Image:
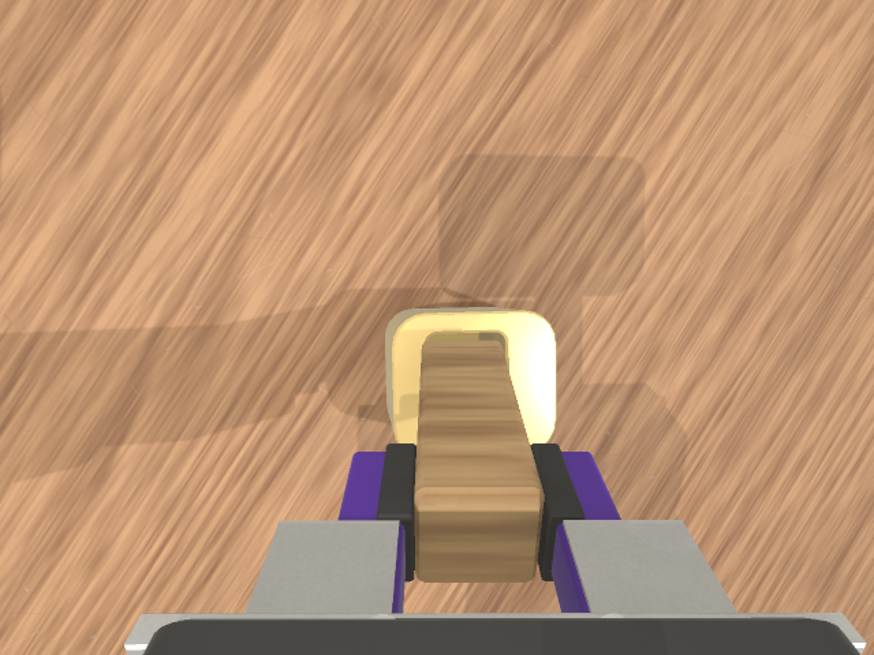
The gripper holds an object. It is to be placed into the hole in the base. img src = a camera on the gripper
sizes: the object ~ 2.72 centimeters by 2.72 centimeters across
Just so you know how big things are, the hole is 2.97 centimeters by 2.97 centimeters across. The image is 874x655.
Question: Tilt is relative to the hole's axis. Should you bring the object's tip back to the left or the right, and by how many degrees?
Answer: The left, 8°
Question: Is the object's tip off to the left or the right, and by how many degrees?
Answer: The right, 8°
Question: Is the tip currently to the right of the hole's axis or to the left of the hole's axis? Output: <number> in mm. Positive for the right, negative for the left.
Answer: -4.2
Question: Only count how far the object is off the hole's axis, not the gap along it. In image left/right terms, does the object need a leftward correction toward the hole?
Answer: No
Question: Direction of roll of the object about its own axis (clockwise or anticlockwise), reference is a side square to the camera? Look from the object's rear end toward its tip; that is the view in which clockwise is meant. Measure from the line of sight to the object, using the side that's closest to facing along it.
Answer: clockwise
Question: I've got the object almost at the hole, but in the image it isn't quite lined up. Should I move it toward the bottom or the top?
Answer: bottom
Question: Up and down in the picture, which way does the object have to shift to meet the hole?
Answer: Down
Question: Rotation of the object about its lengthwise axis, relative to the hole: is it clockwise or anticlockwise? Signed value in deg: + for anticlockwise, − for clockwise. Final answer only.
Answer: 0
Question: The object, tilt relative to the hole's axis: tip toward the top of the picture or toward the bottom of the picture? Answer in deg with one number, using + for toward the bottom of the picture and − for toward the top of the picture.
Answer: -19
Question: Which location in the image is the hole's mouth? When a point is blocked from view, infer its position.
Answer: (467, 373)
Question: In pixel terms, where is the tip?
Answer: (461, 374)
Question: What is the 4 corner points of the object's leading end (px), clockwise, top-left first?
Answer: (424, 341), (499, 341), (495, 405), (425, 405)
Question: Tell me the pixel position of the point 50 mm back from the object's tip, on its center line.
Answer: (470, 466)
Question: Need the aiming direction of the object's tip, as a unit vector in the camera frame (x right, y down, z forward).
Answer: [-0.01, -0.39, 0.92]
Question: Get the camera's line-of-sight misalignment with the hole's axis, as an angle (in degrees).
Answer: 16°
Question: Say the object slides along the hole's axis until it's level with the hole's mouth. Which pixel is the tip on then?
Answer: (456, 370)
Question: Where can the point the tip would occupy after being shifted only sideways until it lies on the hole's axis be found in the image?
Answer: (472, 377)
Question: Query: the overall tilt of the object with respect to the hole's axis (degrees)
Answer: 21°
